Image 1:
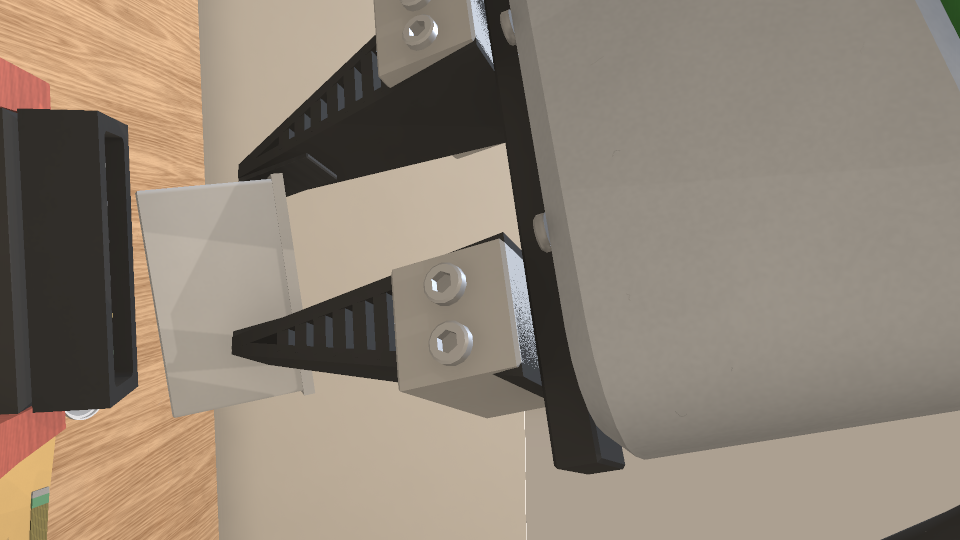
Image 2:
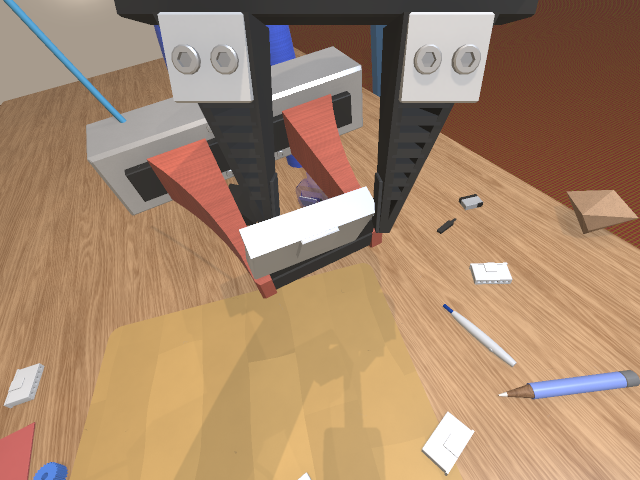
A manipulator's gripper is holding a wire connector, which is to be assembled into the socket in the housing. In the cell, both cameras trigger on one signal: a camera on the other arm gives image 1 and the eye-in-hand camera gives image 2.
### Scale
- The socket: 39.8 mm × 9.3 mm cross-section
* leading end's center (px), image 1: [155, 304]
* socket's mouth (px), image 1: [119, 259]
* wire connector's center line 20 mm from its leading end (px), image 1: [274, 286]
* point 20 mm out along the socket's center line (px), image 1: [250, 257]
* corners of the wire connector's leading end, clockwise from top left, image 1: [134, 190], [139, 194], [174, 408], [172, 419]
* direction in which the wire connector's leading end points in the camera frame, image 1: [-0.91, 0.15, -0.38]
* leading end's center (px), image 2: [303, 248]
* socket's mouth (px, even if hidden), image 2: [315, 227]
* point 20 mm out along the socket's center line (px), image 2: [312, 195]
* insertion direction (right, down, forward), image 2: [0.01, 0.49, 0.87]
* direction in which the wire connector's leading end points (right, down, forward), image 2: [-0.18, 0.37, 0.91]
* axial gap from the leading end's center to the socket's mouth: 3.1 mm
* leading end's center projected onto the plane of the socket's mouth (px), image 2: [303, 252]
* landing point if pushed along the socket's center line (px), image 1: [136, 305]

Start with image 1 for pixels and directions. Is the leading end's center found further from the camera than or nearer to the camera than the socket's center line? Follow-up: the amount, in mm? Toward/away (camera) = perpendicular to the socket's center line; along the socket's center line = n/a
further, 8.3 mm

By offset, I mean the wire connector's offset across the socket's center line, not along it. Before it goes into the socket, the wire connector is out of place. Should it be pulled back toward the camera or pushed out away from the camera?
Pulled back

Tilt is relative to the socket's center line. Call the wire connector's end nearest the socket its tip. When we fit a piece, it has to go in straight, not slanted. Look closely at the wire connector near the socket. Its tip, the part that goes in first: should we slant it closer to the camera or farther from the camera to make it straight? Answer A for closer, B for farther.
B

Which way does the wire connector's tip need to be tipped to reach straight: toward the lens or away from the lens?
Away from the lens, by 11°.

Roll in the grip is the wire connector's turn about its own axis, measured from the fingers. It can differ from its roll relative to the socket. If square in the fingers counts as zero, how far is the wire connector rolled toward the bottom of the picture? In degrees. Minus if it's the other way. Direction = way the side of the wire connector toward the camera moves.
26

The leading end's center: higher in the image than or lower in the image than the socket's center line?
lower

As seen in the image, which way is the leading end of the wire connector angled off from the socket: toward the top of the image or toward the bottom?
bottom

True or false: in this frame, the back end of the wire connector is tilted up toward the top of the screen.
True

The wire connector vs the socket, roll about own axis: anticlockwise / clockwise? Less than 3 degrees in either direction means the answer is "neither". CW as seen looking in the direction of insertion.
neither
